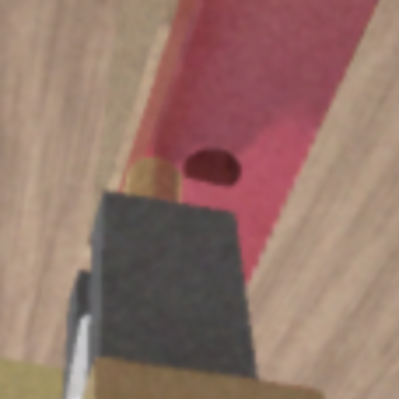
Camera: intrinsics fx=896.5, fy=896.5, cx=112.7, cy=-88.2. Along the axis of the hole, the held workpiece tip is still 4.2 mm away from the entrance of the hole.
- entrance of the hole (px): (212, 170)
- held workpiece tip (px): (154, 177)
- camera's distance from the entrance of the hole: 16.1 cm
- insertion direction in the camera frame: [0.06, -0.48, 0.88]
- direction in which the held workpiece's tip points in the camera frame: [0.12, -0.44, 0.89]
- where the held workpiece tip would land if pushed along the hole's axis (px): (155, 159)
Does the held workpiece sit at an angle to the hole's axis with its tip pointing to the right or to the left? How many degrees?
right, 4°
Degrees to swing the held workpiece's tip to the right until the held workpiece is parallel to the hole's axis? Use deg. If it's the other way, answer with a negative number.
-4
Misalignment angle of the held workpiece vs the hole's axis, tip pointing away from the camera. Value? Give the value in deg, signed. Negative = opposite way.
+3
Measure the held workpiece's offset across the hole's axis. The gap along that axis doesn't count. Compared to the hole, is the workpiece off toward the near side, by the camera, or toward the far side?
Toward the near side, 2.4 mm.
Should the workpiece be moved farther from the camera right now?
Yes
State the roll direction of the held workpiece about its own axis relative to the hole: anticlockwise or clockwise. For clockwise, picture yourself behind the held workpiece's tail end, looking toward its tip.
clockwise
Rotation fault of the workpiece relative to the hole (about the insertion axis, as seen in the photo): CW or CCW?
CW
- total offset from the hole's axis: 10.0 mm
